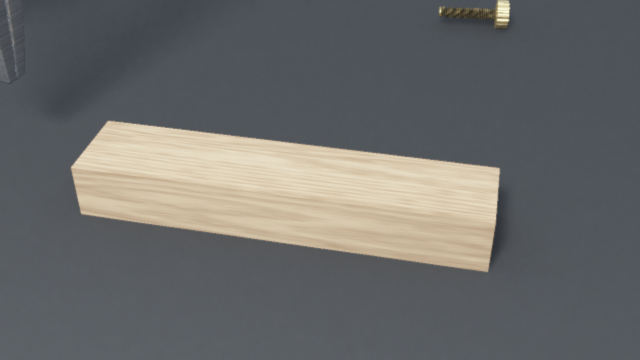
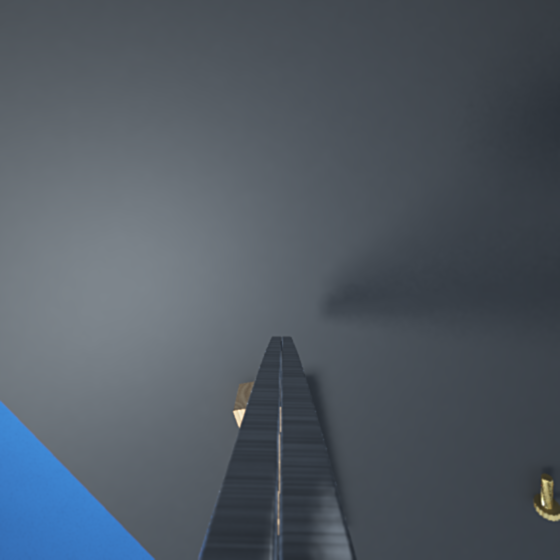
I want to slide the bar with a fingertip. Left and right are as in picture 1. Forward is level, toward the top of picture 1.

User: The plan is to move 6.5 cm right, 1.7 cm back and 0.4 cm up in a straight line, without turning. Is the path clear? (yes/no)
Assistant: yes
